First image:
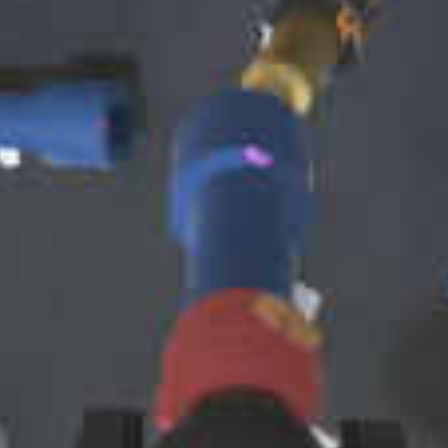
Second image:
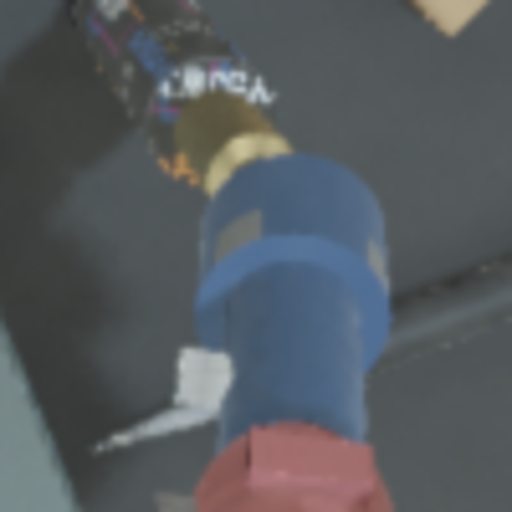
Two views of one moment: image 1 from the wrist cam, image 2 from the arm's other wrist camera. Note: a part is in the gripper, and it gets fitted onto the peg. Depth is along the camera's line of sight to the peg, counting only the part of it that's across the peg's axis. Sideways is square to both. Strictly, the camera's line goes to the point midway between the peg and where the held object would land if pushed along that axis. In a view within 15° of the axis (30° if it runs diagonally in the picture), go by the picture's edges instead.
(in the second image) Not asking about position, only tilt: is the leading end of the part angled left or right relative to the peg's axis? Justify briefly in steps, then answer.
Leading end at (292, 232)
30 mm back along its center line: (292, 395)
If it were straight, that would be at (377, 350)
The difference has a component of 78.8 px left
At about 10.31 px/mm, that's 78.8 / 10.31 = 7.6 mm
Its back end leans asin(7.6 / 30) = 15° that way, so its leading end points right
Answer: right
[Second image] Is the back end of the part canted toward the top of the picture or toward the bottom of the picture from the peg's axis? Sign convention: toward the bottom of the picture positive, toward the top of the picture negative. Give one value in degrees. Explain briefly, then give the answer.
Leading end at (292, 232)
30 mm back along its center line: (292, 395)
If it were straight, that would be at (377, 350)
The difference has a component of 45.2 px toward the bottom of the picture
At about 9.73 px/mm, that's 45.2 / 9.73 = 4.6 mm
Its back end leans asin(4.6 / 30) = 9° that way, so its leading end points toward the top of the picture
Answer: 9
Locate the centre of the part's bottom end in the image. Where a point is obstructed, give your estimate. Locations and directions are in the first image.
(241, 147)
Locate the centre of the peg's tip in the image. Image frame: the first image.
(271, 99)
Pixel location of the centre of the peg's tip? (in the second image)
(258, 184)
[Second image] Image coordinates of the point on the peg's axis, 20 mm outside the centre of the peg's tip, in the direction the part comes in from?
(305, 250)
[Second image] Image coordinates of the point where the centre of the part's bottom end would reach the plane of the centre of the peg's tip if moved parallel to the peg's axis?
(258, 184)
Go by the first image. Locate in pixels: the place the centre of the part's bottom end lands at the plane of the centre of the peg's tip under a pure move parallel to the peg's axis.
(271, 99)
